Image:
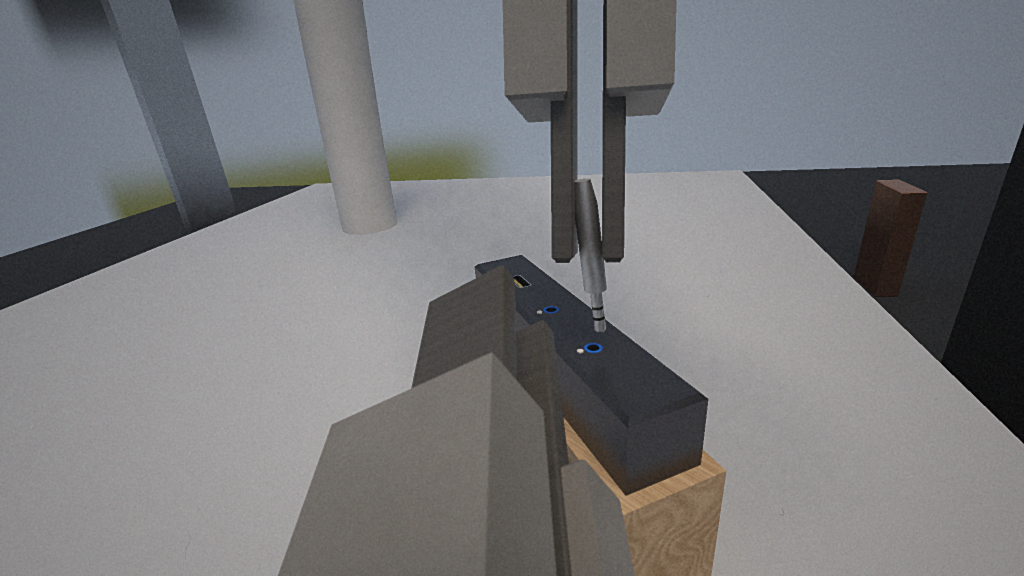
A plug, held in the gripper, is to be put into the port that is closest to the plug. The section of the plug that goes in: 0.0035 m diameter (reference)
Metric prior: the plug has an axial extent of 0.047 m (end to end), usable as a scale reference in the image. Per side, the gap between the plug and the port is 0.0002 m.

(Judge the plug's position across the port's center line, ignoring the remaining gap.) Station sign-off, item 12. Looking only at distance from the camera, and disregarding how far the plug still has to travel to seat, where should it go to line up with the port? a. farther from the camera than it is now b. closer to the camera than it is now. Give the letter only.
a

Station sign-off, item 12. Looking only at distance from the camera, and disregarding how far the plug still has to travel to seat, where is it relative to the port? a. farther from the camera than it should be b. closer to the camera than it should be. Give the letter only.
b

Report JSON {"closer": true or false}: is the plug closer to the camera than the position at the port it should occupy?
{"closer": true}

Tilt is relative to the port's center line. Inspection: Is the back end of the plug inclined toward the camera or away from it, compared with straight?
The back end is inclined 3° away from the camera.

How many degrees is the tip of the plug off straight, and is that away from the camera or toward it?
3°, toward the camera

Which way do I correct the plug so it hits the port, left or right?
left

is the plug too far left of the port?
no

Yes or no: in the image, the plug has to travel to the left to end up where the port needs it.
Yes

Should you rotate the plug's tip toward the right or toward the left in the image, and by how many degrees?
Toward the left, 6°

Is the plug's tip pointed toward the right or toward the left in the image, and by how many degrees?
Toward the right, 6°

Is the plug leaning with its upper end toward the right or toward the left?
Its upper end is leaning toward the left.
